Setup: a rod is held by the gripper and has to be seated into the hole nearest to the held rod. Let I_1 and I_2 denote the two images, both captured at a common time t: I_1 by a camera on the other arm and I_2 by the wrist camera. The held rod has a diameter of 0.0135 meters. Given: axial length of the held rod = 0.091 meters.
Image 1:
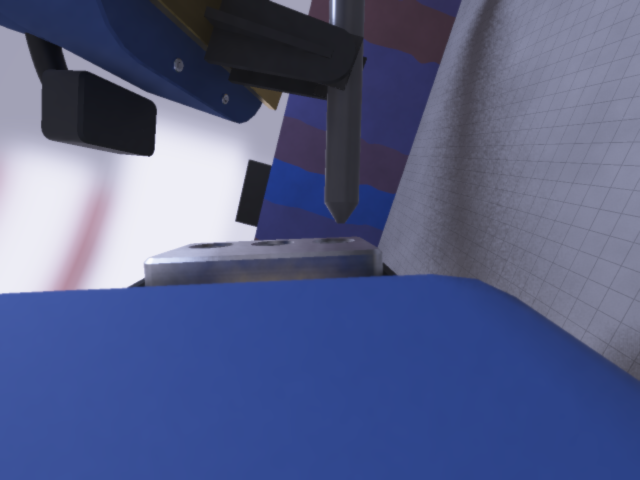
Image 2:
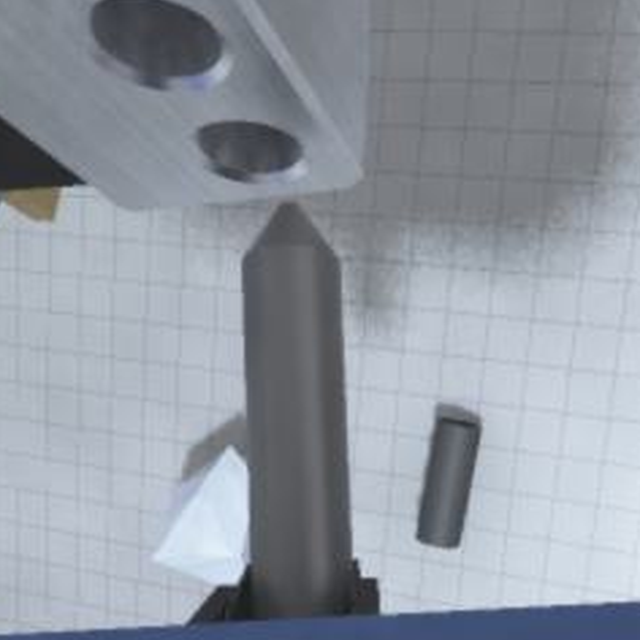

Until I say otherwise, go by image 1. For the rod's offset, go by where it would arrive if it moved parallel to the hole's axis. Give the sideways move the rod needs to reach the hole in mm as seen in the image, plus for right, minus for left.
-3.2 mm
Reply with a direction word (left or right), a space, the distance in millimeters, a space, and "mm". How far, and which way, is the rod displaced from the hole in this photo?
right 3.2 mm
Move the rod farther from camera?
No
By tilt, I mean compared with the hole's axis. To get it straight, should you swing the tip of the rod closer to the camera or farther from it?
farther
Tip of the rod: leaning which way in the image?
Left
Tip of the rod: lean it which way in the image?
Right
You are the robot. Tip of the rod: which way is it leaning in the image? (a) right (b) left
b
